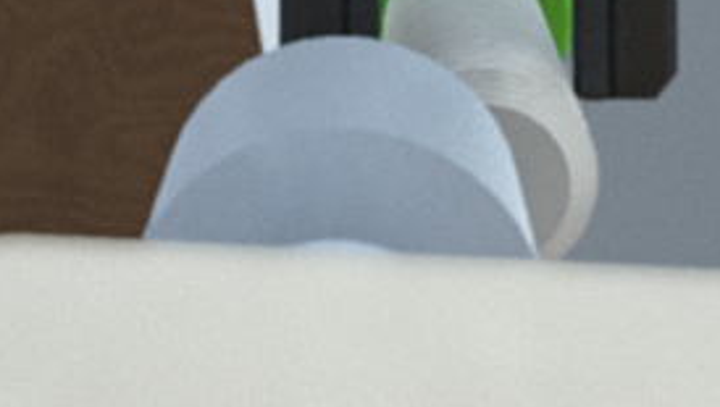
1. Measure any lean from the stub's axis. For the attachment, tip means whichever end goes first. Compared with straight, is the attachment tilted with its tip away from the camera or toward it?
It's tilted with its tip toward the camera.
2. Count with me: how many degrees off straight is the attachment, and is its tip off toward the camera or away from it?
3 degrees, toward the camera.
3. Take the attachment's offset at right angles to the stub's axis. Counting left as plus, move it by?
-9.3 mm
